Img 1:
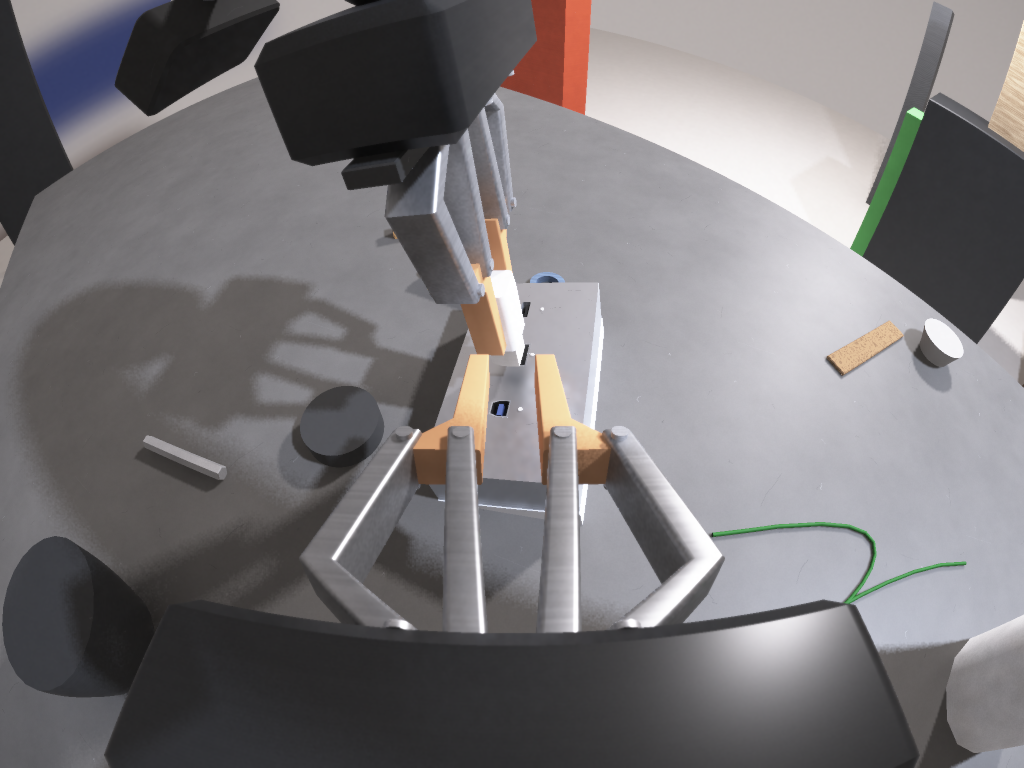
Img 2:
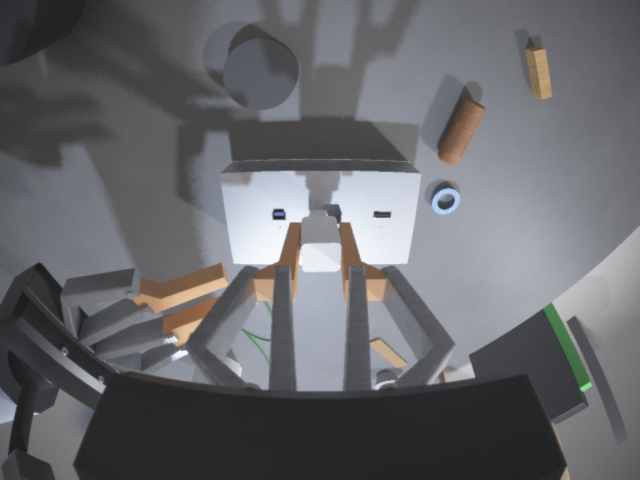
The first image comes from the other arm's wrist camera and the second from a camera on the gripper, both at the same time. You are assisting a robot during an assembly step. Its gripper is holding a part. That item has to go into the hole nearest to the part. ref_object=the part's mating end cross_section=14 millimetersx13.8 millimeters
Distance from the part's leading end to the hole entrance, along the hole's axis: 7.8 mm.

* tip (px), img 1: (508,356)
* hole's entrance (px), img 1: (513,354)
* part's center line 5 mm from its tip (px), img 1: (506,349)
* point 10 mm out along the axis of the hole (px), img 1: (509,340)
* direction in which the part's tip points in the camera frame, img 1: [0.18, 0.67, 0.72]
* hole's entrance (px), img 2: (331,214)
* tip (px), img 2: (318,220)
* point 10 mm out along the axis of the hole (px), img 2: (331,220)
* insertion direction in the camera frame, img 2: [0.00, -0.50, 0.87]
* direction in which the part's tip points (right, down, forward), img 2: [-0.04, -0.49, 0.87]
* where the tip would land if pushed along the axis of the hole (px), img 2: (318,215)
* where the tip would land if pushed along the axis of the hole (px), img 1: (511,366)
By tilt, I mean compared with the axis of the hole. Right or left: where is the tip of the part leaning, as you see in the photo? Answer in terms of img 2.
left
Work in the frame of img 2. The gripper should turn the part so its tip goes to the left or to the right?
So the tip goes to the right.
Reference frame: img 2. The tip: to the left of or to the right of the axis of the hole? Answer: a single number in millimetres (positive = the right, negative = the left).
-8.5
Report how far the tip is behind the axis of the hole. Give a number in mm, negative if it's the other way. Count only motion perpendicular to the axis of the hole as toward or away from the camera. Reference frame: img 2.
0.3
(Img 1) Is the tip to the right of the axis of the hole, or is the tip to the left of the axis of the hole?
left
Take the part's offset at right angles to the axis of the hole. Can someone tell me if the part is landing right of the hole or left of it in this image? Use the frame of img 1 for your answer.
It's landing left of it.
